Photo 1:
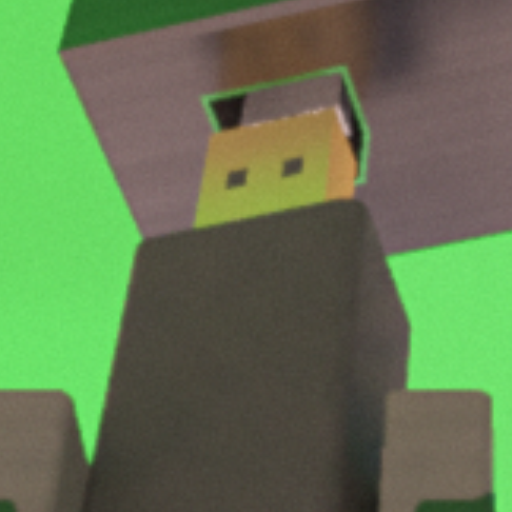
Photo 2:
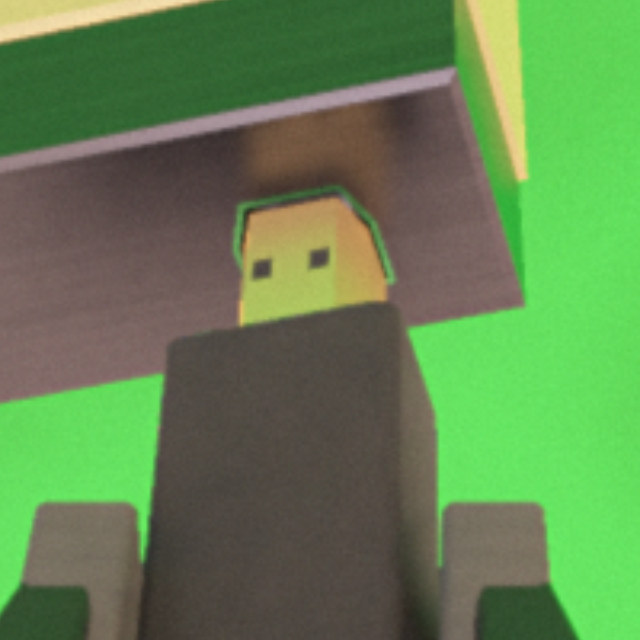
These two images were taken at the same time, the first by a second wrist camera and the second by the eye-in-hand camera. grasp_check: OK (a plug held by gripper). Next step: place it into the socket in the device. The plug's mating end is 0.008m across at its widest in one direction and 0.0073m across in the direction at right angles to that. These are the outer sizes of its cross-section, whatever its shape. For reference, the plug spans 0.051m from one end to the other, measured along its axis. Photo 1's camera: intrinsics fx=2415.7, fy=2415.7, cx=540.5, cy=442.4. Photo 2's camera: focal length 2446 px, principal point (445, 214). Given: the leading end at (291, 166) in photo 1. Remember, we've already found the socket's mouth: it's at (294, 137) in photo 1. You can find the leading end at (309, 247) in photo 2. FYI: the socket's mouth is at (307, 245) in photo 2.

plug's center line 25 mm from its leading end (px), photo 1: (256, 432)
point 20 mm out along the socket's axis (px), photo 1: (267, 340)
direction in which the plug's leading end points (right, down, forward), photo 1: [0.00, -0.67, 0.74]
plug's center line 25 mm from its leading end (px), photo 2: (296, 543)
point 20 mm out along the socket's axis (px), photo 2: (297, 473)
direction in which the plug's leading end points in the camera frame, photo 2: [-0.02, -0.64, 0.77]
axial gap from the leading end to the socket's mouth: 1.5 mm
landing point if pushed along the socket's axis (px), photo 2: (309, 231)
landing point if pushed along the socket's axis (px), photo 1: (293, 152)

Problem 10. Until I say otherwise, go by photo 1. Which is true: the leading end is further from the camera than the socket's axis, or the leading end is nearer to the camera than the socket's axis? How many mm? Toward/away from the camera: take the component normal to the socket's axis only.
further, 1.1 mm

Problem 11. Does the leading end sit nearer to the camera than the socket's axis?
no

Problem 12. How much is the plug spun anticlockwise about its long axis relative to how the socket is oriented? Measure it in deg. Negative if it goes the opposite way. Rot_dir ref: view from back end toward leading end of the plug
0

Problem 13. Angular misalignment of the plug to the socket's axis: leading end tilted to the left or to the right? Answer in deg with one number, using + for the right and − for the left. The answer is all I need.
0

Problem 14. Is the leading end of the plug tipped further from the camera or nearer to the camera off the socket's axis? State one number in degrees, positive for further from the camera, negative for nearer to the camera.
0
